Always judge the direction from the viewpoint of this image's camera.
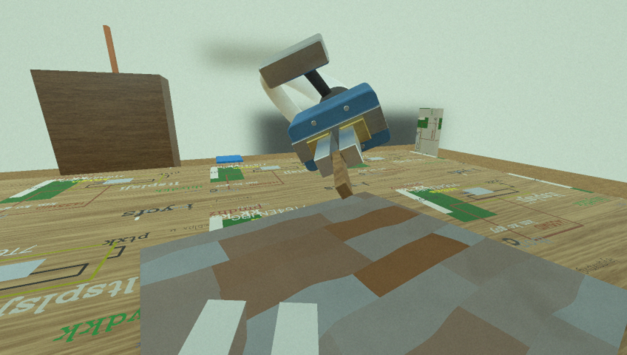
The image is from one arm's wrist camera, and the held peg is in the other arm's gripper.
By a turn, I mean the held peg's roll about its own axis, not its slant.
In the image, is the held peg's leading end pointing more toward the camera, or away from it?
Toward
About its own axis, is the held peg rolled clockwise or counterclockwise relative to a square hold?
Counterclockwise
